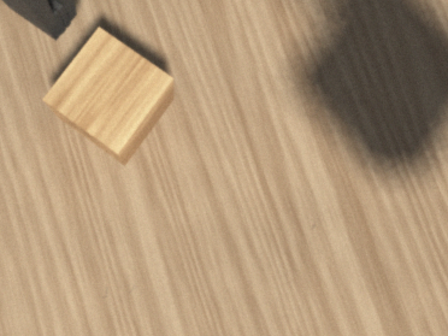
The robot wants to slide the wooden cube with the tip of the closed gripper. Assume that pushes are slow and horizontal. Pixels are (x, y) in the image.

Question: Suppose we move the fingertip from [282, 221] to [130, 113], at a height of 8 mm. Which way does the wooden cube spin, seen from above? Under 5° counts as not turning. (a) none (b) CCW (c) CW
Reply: a
